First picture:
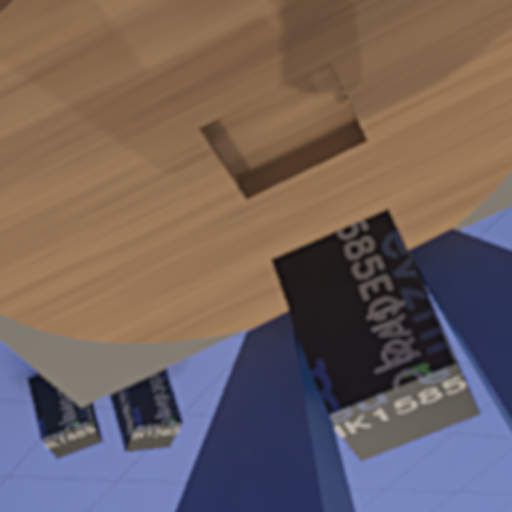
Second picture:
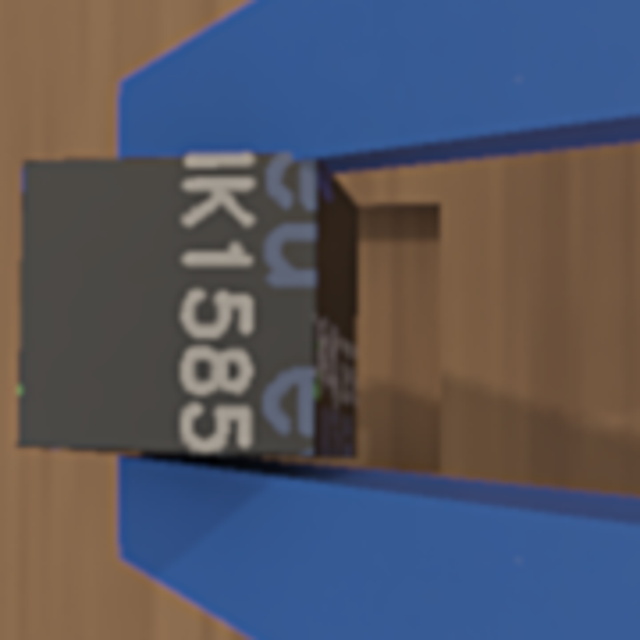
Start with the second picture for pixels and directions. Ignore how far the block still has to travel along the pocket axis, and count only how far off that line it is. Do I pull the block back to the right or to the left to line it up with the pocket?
right

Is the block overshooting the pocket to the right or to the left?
left

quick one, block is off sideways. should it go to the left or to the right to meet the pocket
to the right

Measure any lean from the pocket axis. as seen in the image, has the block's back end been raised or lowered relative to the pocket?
it's been raised.
